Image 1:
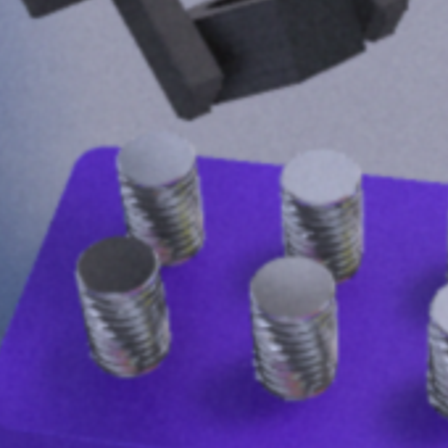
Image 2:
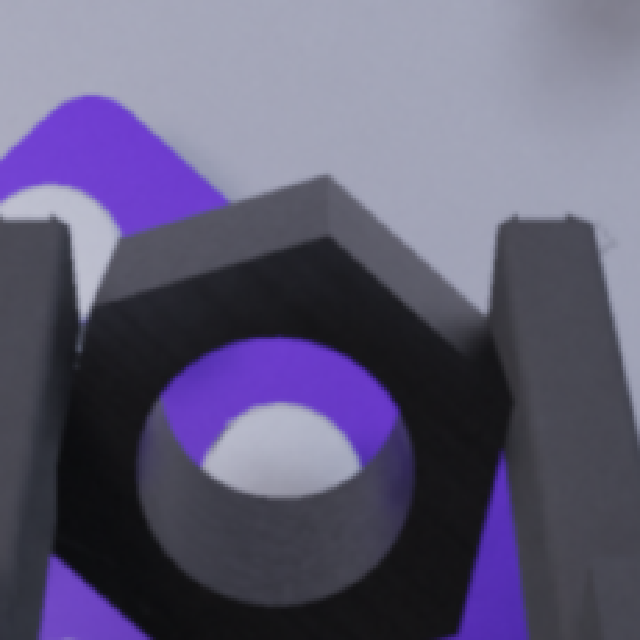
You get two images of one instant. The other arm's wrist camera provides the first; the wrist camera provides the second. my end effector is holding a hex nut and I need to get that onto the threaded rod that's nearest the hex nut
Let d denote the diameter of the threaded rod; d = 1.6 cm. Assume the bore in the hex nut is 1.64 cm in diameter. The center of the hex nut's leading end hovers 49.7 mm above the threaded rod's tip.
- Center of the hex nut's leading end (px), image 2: (280, 381)
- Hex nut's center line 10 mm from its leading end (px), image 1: (261, 13)
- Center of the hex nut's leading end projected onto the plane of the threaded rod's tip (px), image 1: (291, 282)
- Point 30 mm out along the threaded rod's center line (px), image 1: (285, 167)
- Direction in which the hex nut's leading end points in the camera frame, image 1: [0.31, 0.92, 0.25]
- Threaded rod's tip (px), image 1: (292, 286)
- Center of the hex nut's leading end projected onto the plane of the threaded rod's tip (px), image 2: (277, 494)
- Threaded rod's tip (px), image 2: (281, 486)

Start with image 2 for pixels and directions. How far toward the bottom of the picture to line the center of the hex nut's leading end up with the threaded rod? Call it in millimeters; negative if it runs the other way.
-0.8

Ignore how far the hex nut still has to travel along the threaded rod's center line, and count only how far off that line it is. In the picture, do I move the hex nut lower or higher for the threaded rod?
Move it higher in the picture.
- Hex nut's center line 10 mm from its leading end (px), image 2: (276, 446)
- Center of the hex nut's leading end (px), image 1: (280, 74)

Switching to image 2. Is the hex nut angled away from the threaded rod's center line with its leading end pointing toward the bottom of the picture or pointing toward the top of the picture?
Up

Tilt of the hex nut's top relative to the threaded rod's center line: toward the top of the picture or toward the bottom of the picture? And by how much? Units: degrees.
34° down
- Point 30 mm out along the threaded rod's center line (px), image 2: (283, 425)

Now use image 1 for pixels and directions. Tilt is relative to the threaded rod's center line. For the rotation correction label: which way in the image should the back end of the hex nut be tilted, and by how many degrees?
Right, 14°

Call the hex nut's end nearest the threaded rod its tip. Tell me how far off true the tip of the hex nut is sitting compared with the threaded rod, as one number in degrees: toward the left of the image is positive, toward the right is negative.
-14°
